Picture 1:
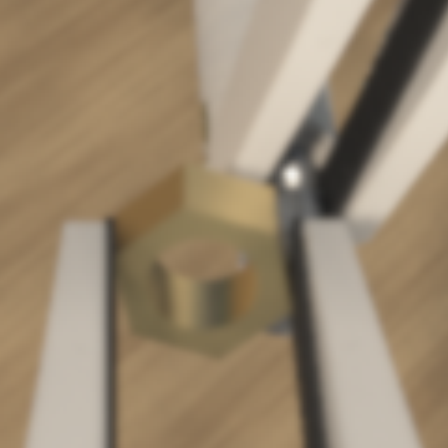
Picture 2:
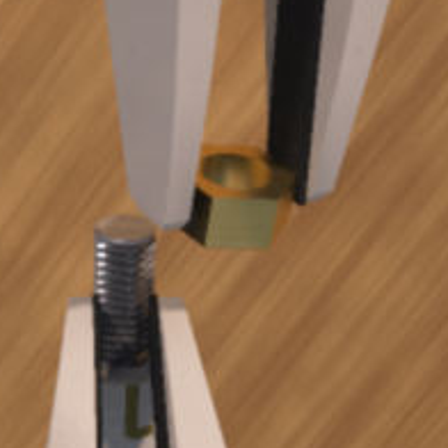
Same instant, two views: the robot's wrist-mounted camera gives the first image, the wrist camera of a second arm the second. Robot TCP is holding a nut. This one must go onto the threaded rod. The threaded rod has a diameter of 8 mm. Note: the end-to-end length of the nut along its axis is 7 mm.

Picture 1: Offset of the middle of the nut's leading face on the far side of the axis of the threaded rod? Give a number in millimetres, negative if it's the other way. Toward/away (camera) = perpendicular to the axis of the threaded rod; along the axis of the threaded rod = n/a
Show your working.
Picture 1: leading end at (203, 236), threaded rod at (288, 305)
Picture 2: leading end at (226, 222), threaded rod at (125, 227)
Let g be the gap along the axis, d the offset away from picture 1's camera, and s the offset to the right in picture 1
s ≈ -6.5 mm
In picture 1 it looks -6.2 mm out along the axis: 0.66 g + 0.75 d + 0.02 s = -6.2
In picture 2 it looks 0.8 mm out along the axis: 0.89 g + 0.39 d - 0.24 s = 0.8
Solving: g = 4.4 mm, d = -12.0 mm
Final answer: -12.0
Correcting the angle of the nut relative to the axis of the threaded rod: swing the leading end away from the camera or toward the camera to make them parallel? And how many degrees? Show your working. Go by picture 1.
If it were straight, the nut would be seen about 39° from end-on
It's seen about 34° from end-on
Its rear end leans 39 - 34 = 5° toward the camera, so its leading end points away from the camera
Final answer: toward, 5°
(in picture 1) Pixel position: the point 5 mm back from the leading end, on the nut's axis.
(202, 272)
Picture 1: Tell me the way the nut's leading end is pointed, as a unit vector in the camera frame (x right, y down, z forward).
[0.07, -0.56, 0.82]
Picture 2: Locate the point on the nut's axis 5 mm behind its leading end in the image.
(232, 184)
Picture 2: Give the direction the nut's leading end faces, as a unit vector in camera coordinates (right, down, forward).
[-0.06, 0.82, 0.57]
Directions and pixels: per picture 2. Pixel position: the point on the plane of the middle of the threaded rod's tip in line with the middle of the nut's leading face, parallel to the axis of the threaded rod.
(223, 254)
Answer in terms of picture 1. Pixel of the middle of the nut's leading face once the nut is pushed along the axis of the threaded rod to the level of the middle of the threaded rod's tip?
(200, 202)
